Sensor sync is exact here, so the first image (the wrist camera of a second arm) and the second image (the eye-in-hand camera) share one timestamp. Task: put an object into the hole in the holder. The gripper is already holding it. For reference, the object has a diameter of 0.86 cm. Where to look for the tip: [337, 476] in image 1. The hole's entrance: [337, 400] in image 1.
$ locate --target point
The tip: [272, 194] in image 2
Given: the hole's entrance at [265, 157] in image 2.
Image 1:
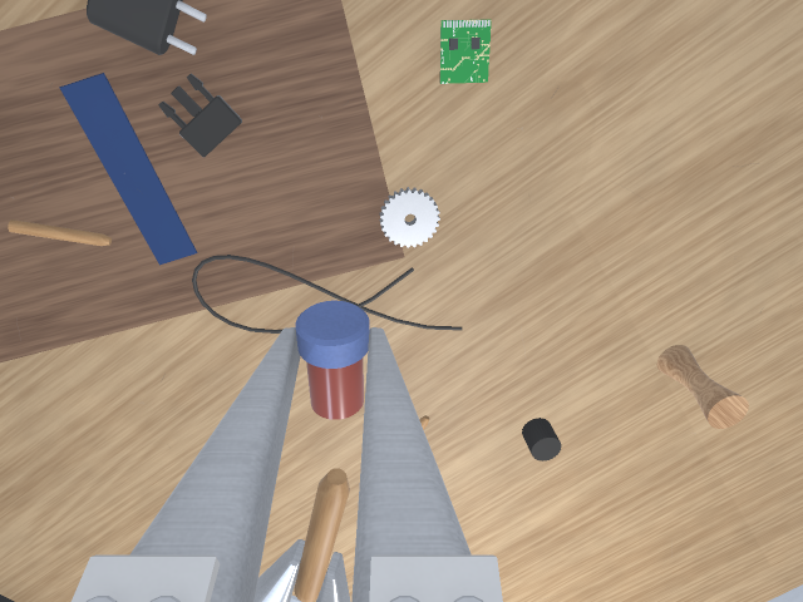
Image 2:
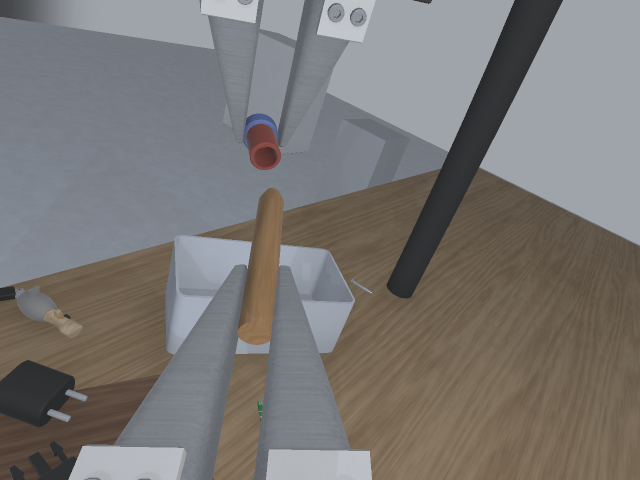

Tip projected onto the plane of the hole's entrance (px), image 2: [262, 154]
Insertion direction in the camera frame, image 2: [-0.22, -0.65, 0.73]
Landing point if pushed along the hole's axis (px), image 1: [331, 403]
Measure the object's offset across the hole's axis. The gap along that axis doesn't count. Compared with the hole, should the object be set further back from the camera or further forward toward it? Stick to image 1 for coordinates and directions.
Further back
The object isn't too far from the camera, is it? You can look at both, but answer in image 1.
No, it isn't.
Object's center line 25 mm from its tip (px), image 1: [323, 529]
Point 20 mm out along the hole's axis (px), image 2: [272, 185]
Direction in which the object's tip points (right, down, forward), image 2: [-0.02, -0.64, 0.77]
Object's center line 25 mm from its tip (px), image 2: [266, 239]
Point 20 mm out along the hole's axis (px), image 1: [341, 456]
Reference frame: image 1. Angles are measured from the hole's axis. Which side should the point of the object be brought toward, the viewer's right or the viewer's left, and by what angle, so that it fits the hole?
The viewer's left, 12°
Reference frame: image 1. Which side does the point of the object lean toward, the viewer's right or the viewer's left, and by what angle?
The viewer's right, 12°
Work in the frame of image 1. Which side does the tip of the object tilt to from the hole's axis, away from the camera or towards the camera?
Towards
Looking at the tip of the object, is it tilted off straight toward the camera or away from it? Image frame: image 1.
Toward
